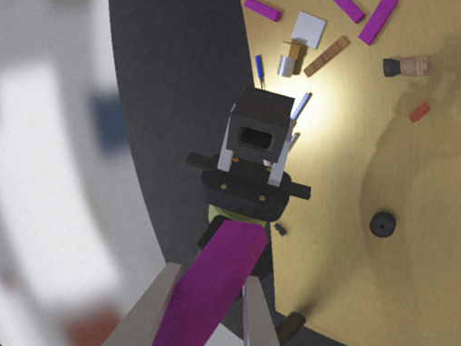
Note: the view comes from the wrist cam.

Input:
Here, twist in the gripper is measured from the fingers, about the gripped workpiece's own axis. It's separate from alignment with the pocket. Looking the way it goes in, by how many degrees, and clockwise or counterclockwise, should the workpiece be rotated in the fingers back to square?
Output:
It should be rotated 28° clockwise back to square.
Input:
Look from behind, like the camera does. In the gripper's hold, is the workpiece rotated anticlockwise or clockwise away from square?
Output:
It's rotated anticlockwise by 28 degrees.
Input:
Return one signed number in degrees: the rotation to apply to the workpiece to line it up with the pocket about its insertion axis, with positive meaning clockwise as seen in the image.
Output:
30
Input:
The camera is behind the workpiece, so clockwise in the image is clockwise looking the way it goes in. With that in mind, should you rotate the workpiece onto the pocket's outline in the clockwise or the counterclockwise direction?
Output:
Rotate it in the clockwise direction.
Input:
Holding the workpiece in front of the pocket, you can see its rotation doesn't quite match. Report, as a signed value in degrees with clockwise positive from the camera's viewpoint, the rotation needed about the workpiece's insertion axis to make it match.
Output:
+30 degrees
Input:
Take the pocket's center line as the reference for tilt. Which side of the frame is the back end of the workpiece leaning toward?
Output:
Left
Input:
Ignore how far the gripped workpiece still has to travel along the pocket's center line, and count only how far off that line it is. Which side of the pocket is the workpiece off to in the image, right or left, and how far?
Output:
Right, 10.1 mm
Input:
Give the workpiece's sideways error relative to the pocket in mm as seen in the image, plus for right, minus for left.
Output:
+10.1 mm
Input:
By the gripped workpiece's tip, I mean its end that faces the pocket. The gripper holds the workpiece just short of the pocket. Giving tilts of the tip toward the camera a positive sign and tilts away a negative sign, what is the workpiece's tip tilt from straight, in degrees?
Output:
-4°
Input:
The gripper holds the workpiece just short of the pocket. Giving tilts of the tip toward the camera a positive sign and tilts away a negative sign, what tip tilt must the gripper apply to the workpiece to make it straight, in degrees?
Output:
+4°
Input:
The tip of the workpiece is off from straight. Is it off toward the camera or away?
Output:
away
